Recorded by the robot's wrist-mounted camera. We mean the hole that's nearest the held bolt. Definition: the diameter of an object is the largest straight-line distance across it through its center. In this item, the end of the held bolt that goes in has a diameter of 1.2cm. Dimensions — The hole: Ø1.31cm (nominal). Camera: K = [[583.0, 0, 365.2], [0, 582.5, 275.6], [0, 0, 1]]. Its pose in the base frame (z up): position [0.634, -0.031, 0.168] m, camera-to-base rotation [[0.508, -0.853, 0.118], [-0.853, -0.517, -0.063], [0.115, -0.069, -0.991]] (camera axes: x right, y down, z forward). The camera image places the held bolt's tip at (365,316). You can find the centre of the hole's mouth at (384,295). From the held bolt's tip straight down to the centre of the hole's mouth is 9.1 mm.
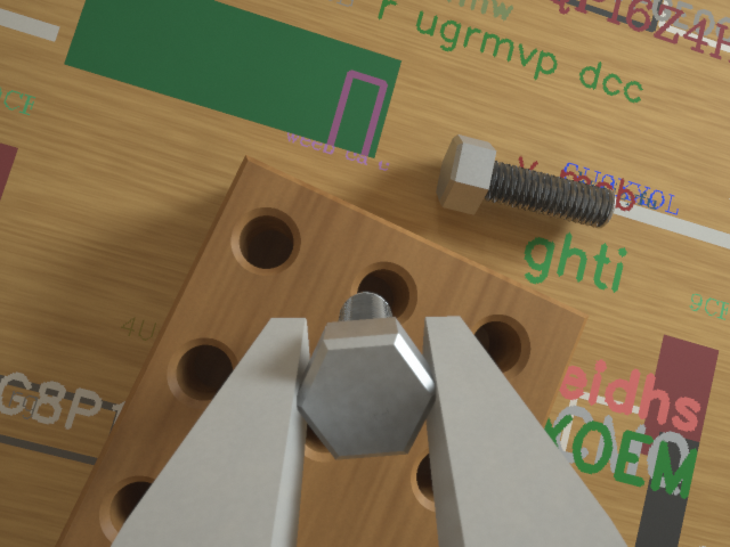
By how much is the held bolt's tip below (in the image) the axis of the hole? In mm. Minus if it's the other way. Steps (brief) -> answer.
Tip at (365,316), hole at (384,295)
Gap along the axis ≈ 9.1 mm
Pushed straight in, it lands at (361,316)
Its miss has a component of 21.4 px toward the bottom of the picture
Scale that way ≈ 4.14 px/mm
Offset = 21.4 / 4.14 = 5.2 mm
Answer: +5.2
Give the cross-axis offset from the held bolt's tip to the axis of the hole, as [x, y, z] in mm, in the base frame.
[7.3, -2.2, 0.0]
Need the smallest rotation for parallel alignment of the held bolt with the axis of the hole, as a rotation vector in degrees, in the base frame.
[-2, 16, 0]
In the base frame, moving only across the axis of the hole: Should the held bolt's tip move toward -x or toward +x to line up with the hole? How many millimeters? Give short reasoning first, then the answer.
Move to the right ≈ 5.6 mm, along [0.51, -0.86, 0.00]
Move toward the bottom of the picture ≈ -5.2 mm, along [-0.86, -0.51, 0.00]
x: 5.6 × 0.51 + -5.2 × -0.86 = 7.3 mm
Answer: 7.3 mm +x
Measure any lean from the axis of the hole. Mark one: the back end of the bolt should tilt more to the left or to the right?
right
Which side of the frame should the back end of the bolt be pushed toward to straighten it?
Right
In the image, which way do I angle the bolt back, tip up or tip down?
Tip down
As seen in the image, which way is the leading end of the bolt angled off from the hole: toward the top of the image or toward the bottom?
top
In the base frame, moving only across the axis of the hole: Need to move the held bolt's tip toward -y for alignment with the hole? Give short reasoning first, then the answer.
Move to the right ≈ 5.6 mm, along [0.51, -0.86, 0.00]
Move toward the bottom of the picture ≈ -5.2 mm, along [-0.86, -0.51, 0.00]
y: 5.6 × -0.86 + -5.2 × -0.51 = -2.2 mm
Answer: yes
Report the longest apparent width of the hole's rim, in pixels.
54
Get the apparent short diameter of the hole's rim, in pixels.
53
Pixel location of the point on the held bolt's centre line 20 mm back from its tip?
(365,343)
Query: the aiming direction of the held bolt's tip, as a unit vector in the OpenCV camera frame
[0.00, -0.18, 0.98]
